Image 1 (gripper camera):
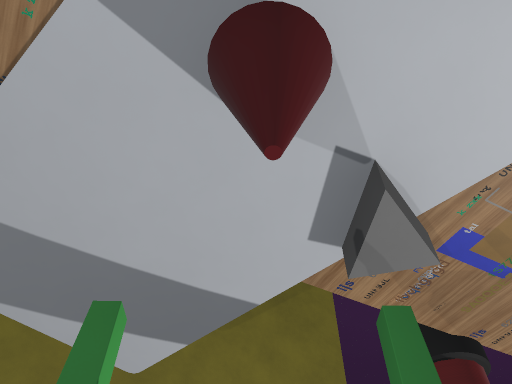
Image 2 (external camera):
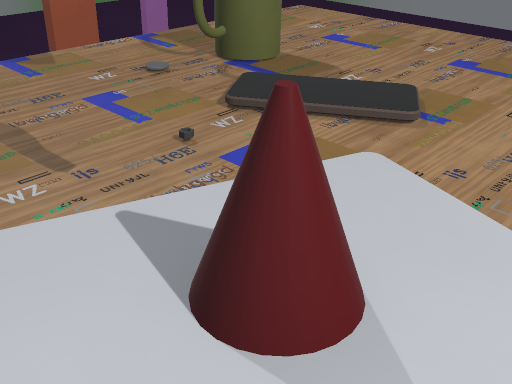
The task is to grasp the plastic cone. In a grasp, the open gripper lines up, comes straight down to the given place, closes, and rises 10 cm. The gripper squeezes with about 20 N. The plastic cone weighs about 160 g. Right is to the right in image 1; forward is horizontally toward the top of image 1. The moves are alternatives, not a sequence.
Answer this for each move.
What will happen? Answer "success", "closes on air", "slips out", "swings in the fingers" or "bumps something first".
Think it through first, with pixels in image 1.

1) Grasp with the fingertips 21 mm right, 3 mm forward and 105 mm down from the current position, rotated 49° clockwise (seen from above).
Open fingertips: (246, 69) and (343, 176)
Their height above the table: 79 mm
Way in: clear.
The fingers overlap it by 9 mm from their tips.
They meet a corner or a slope.
That's too steep for friction to hold.
Answer: slips out

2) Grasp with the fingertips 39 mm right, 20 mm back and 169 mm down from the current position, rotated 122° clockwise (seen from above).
Open fingertips: (281, 149) and (357, 55)
Their height above the table: 14 mm
Way in: clear.
The fingers overlap it by 7 mm from their tips.
They meet a corner or a slope.
That's too steep for friction to hold.
Answer: slips out

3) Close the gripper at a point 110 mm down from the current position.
Open fingertips: (177, 125) and (332, 128)
Their height above the table: 74 mm
Way in: clear.
The fingers overlap it by 23 mm from their tips.
Width at the pads: 24 mm
Once gripped, the pads press on it about 20° from head-on.
Weight: about 160 g
Center of mass: (270, 85), 1 mm horizontally from the middle of where it's gripped
The pads can hold that.
Answer: success

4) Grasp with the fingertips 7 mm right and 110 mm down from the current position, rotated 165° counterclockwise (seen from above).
Open fingertips: (192, 106) and (340, 145)
Their height above the table: 73 mm
Way in: clear.
The fingers overlap it by 23 mm from their tips.
Width at the pads: 24 mm
Once gripped, the pads press on it about 20° from head-on.
Weight: about 160 g
Center of mass: (270, 85), 1 mm horizontally from the middle of where it's gripped
The pads can hold that.
Answer: success

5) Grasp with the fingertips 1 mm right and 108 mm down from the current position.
Open fingertips: (178, 127) and (335, 130)
Their height above the table: 75 mm
Way in: clear.
The fingers overlap it by 22 mm from their tips.
Width at the pads: 23 mm
Once gripped, the pads press on it about 20° from head-on.
Weight: about 160 g
Center of mass: (270, 85), 1 mm horizontally from the middle of where it's gripped
The pads can hold that.
Answer: success
